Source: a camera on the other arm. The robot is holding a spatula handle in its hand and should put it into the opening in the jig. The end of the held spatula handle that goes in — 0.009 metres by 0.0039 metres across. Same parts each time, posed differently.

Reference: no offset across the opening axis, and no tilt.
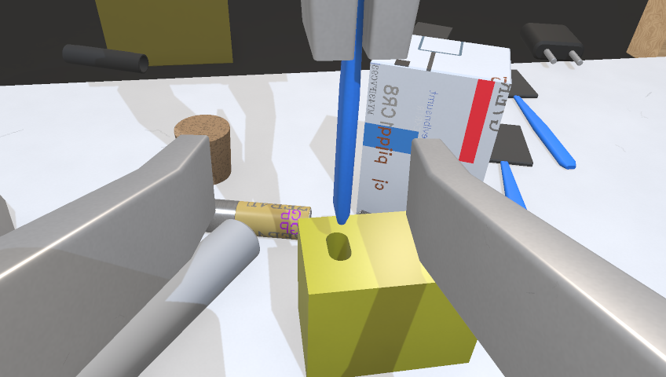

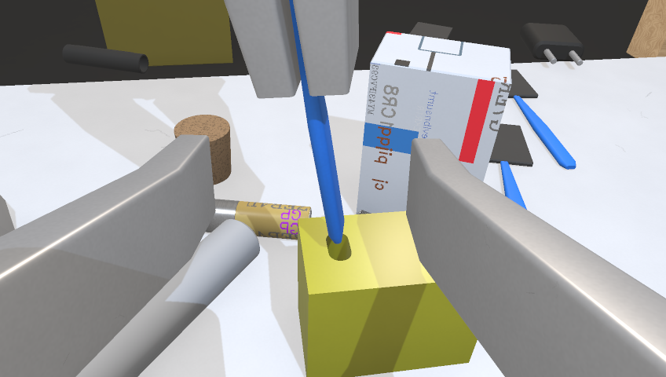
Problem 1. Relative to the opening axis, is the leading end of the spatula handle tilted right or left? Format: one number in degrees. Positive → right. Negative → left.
10
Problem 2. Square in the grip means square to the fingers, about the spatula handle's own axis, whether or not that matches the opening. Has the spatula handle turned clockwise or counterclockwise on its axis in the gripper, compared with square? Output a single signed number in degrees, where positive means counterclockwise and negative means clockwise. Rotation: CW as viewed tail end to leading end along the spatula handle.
0
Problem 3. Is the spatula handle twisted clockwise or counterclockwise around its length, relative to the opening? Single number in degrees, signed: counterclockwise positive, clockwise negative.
-16
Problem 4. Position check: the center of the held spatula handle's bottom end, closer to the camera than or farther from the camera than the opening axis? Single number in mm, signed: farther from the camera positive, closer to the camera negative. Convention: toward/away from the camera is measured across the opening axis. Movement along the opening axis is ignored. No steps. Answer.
-1.9
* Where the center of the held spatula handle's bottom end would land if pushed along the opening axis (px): (337, 250)
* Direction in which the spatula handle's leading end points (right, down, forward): [0.12, 0.76, 0.64]

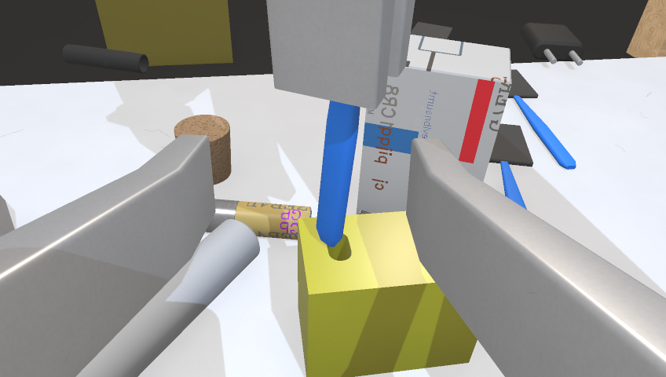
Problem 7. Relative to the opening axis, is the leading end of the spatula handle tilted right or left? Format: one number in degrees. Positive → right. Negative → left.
-3
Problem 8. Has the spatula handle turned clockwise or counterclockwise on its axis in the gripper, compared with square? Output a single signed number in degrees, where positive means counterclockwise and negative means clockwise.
-21
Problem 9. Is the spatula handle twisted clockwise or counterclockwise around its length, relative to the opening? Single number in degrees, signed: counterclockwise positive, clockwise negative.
39
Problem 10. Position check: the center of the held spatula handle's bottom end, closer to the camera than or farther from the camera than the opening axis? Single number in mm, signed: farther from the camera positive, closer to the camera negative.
-0.2
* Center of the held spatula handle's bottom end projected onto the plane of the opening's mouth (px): (327, 246)
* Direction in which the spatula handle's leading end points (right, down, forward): [-0.10, 0.78, 0.61]
